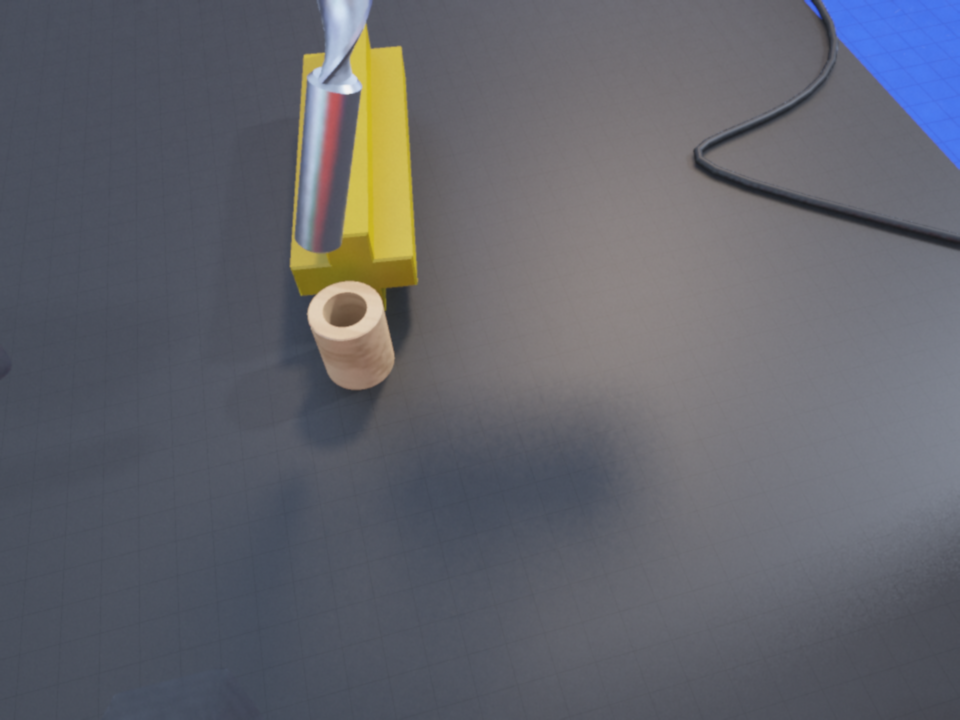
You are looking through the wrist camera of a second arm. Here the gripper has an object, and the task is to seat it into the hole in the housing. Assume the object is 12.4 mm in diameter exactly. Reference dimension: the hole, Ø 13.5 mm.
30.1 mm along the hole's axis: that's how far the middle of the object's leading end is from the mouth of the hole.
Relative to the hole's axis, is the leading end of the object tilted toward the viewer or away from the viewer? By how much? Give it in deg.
Toward, 10°
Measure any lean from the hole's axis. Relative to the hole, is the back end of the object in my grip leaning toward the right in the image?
Yes
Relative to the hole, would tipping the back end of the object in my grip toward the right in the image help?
No
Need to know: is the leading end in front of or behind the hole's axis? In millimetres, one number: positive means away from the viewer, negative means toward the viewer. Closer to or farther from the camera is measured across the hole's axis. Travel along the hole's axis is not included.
-0.4
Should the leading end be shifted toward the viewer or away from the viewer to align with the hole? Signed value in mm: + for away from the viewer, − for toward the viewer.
0.4
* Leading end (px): [317, 242]
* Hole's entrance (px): [344, 309]
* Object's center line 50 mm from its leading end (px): [337, 55]
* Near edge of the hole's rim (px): [350, 326]
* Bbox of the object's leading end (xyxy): [298, 232, 336, 253]
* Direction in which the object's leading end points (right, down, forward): [-0.22, 0.74, 0.64]
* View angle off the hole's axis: 40°
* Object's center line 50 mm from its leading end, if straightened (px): [267, 80]
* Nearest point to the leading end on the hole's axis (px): [324, 240]
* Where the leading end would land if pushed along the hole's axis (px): [339, 312]
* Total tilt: 21°
